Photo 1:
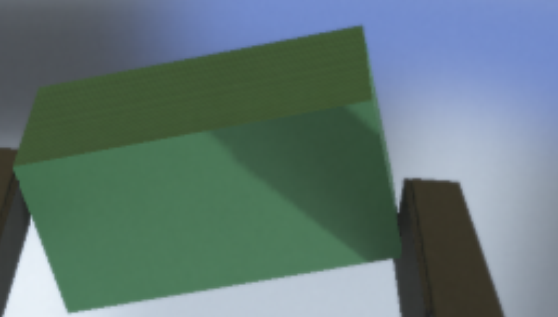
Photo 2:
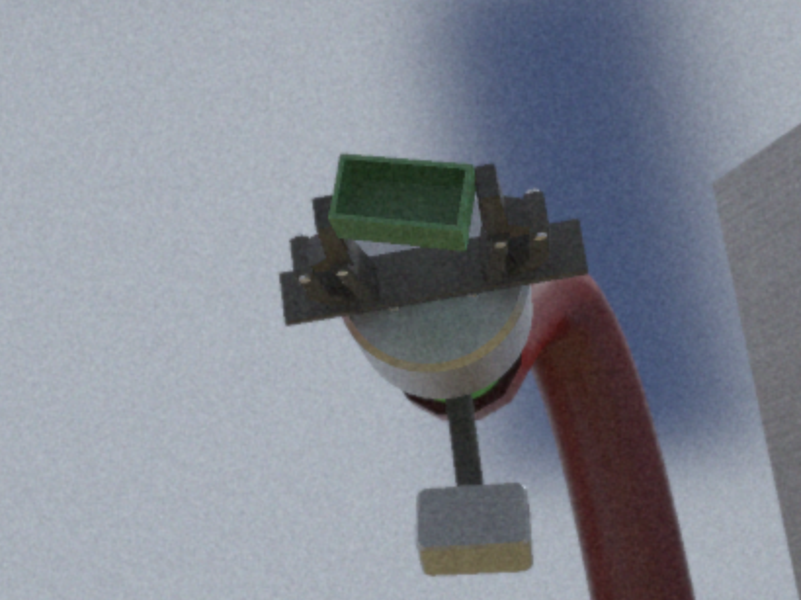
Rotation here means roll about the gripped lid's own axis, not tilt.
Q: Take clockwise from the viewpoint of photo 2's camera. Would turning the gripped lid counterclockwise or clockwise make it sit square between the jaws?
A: Counterclockwise
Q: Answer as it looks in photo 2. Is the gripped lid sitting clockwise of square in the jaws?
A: Yes
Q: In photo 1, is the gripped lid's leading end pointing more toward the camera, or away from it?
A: Away
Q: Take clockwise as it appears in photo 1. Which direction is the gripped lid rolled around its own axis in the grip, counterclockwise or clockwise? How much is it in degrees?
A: Counterclockwise, 17°
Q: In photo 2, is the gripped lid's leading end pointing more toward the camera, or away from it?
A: Toward
